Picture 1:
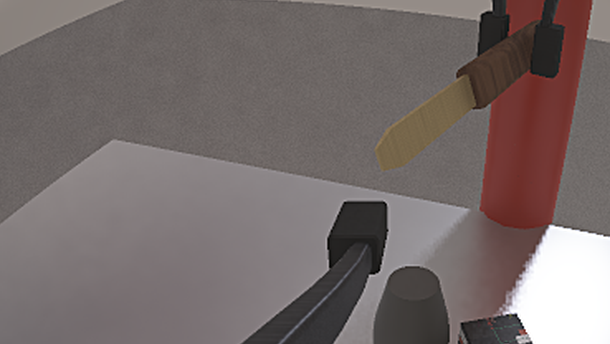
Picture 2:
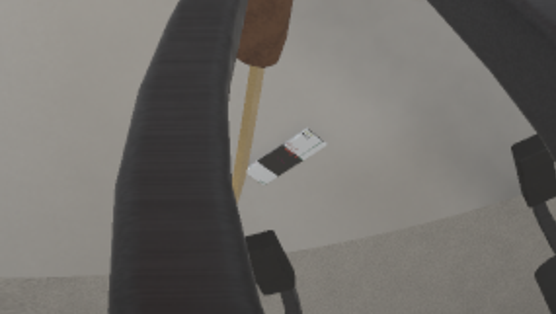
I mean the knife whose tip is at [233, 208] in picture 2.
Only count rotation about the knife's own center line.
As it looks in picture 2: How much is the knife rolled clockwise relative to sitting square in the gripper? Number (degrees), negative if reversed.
+21
